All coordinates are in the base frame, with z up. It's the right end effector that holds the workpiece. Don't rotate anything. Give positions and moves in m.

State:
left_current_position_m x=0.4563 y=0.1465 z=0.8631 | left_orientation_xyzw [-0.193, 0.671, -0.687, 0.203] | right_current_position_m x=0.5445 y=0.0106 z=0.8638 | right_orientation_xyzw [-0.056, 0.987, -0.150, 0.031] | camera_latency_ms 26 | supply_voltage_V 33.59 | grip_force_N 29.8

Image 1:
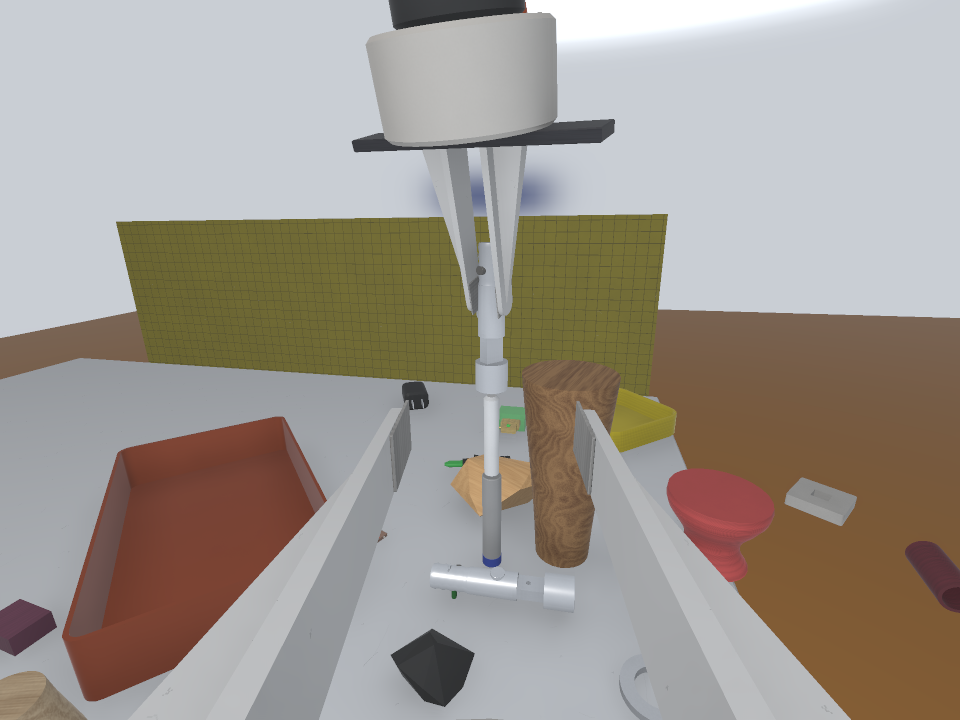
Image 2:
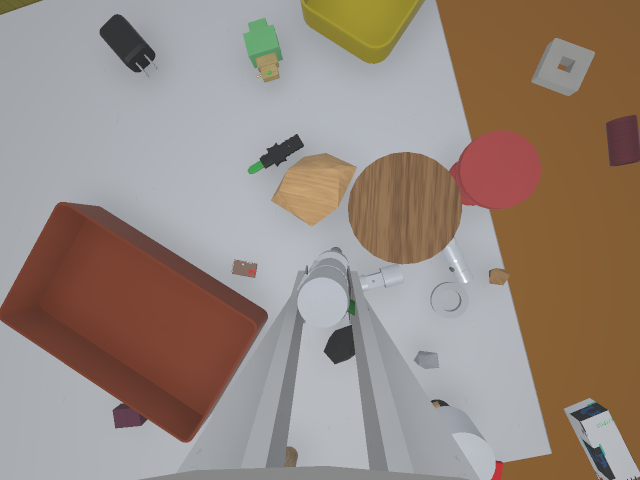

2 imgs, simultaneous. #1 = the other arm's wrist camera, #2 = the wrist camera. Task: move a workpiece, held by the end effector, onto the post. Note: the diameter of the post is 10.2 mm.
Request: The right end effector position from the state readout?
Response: x=0.5445 y=0.0106 z=0.8638

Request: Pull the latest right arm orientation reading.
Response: [-0.056, 0.987, -0.150, 0.031]

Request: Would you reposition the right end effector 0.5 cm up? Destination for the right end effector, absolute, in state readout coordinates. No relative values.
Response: x=0.5445 y=0.0106 z=0.8688
